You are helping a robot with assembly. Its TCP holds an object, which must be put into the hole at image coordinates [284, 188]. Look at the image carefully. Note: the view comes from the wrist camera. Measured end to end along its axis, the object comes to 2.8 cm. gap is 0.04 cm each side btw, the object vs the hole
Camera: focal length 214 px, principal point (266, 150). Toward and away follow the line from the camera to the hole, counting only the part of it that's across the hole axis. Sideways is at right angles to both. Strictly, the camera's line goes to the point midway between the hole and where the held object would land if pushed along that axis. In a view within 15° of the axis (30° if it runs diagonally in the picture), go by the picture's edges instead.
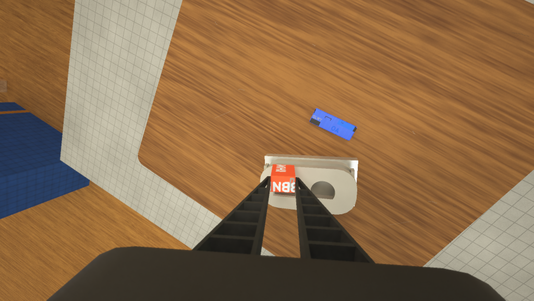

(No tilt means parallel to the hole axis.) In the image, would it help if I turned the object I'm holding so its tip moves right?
Yes
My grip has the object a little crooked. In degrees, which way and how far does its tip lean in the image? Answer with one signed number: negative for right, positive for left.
10°
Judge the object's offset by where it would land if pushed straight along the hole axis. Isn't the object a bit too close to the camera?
Yes
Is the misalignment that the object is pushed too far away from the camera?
No
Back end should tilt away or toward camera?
away
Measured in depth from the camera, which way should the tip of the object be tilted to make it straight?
Toward the camera
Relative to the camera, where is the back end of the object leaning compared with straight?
Toward the camera
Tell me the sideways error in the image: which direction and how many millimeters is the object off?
Left, 8.4 mm
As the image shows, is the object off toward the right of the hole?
No
